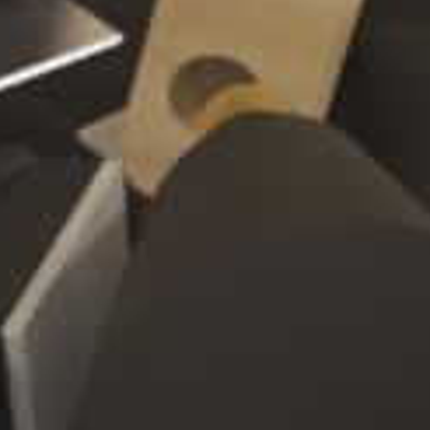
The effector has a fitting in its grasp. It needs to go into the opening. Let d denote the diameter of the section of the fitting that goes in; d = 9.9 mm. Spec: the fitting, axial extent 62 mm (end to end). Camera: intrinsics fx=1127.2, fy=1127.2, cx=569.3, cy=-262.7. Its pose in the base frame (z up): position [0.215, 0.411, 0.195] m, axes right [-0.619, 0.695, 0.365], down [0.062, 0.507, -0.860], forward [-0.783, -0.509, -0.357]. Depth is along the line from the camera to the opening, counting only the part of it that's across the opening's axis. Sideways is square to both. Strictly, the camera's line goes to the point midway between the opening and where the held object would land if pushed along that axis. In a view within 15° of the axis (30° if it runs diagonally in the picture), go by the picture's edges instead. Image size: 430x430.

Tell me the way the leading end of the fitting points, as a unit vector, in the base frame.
[-0.53, -0.69, -0.49]

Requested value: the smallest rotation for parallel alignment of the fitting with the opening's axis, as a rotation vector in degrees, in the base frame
[-12, 17, -11]

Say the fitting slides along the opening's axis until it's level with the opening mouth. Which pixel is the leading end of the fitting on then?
[253, 108]

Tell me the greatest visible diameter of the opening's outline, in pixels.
95 px

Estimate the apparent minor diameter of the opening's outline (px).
83 px

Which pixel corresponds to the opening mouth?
[215, 97]

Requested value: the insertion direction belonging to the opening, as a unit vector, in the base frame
[-0.75, -0.64, -0.15]

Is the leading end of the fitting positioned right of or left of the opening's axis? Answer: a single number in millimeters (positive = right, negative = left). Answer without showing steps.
4.3

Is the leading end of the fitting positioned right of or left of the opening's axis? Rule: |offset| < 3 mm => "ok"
right

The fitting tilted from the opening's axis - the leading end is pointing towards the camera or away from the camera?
away

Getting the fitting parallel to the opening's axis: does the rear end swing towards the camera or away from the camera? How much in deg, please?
away, 22 degrees

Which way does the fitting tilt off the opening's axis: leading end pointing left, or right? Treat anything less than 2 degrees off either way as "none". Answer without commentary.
left

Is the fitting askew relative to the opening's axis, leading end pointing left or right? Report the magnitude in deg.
left, 9 degrees

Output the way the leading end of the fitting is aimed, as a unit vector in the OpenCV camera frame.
[-0.33, 0.04, 0.94]

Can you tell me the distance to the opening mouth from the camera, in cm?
13.5 cm

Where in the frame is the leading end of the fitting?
[244, 130]

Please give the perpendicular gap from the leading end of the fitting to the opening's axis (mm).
4.3 mm
